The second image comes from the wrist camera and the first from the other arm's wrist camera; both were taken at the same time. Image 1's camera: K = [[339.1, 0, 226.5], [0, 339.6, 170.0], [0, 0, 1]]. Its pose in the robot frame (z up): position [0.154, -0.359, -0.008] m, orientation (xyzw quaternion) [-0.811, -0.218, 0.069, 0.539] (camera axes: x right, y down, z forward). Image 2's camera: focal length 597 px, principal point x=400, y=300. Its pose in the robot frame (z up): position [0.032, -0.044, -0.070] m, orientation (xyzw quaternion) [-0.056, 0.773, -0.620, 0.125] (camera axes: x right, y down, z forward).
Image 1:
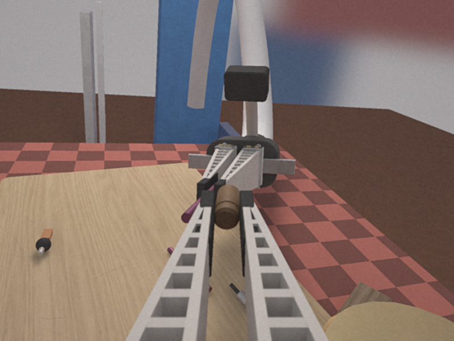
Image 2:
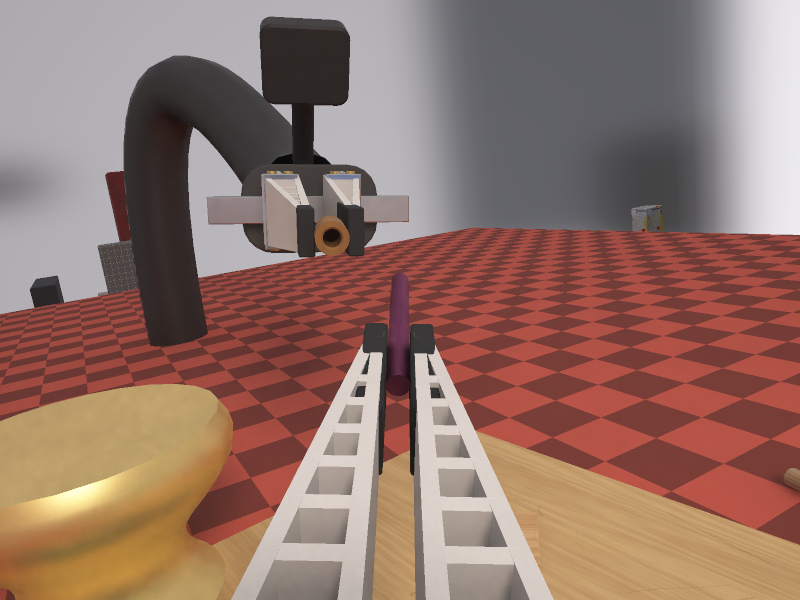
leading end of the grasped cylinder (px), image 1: x=186, y=218
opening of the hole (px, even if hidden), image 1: x=228, y=194
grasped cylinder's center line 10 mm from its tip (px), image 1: x=192, y=212
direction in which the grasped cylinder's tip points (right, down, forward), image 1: [-0.20, 0.19, -0.96]
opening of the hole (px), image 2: x=332, y=238
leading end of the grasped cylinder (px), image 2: x=400, y=281
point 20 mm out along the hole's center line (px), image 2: x=334, y=246
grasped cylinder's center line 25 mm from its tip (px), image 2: x=399, y=313
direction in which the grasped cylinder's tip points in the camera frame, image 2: [0.01, -0.40, 0.92]
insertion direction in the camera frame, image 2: [-0.15, -0.21, 0.97]
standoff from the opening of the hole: 1 mm
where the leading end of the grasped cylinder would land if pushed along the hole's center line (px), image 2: x=399, y=280
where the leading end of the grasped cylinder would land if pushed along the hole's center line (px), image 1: x=185, y=218
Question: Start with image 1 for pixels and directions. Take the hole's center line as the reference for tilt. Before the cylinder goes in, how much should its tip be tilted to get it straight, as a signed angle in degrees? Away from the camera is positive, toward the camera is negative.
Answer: +9.2°
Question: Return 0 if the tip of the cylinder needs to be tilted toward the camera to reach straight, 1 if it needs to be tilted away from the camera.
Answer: 1
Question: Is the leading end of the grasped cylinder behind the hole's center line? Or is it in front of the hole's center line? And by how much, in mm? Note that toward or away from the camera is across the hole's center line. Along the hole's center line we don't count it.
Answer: 18 mm behind
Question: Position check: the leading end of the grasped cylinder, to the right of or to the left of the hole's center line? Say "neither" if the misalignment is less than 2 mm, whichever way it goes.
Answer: left
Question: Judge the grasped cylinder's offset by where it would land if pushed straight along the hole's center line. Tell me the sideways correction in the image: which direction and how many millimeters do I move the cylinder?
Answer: Right, 18 mm
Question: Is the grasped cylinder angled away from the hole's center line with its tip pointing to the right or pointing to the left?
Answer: left
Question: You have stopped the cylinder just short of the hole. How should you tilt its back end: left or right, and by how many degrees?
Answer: Left, 10.8°
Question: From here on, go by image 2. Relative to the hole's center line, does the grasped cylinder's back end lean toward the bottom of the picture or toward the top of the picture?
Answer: down
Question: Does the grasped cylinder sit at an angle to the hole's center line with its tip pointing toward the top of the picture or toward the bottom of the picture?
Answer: up
